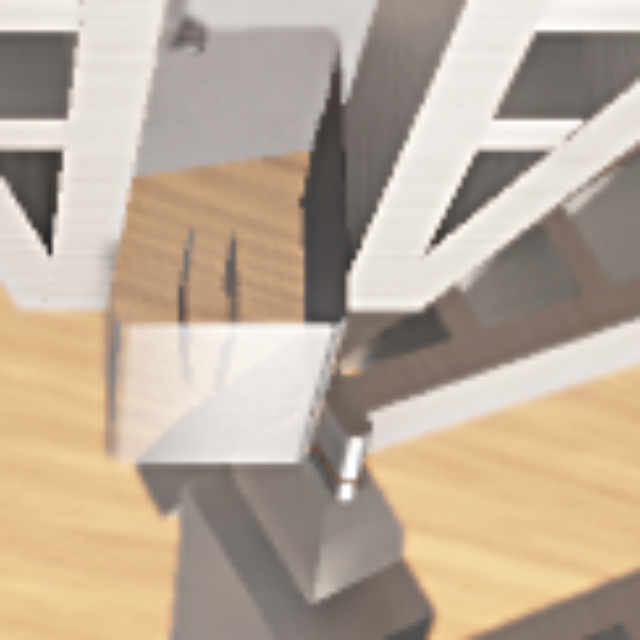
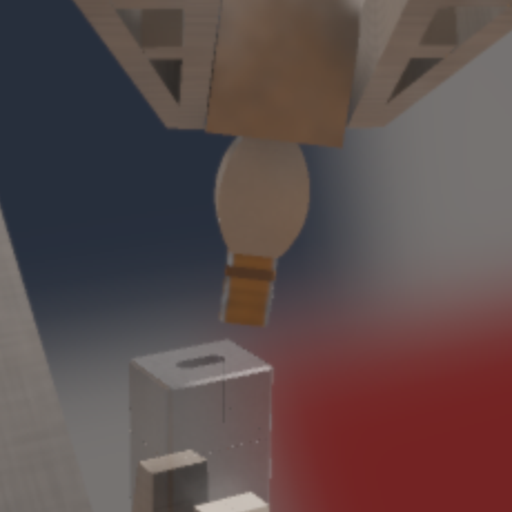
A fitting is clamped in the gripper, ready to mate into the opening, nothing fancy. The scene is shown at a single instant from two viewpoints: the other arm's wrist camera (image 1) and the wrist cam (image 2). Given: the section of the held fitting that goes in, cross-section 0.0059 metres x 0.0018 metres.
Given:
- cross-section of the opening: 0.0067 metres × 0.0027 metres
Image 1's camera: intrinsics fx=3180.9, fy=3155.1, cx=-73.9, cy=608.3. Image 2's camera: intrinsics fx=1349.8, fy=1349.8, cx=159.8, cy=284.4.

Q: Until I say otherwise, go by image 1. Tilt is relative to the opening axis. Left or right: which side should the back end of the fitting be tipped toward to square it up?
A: Left

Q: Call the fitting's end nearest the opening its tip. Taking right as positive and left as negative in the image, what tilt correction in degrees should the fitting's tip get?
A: 2.1°

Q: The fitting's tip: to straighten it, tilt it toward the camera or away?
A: Toward, by 7.5°.

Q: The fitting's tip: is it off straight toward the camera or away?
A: Away, by 7.5°.

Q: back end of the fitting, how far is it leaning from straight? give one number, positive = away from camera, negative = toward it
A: -7.5°

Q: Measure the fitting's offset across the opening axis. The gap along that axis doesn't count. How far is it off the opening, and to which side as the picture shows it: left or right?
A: 8.0 mm to the right

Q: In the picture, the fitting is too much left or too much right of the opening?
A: Too much right

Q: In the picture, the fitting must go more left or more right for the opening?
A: More left
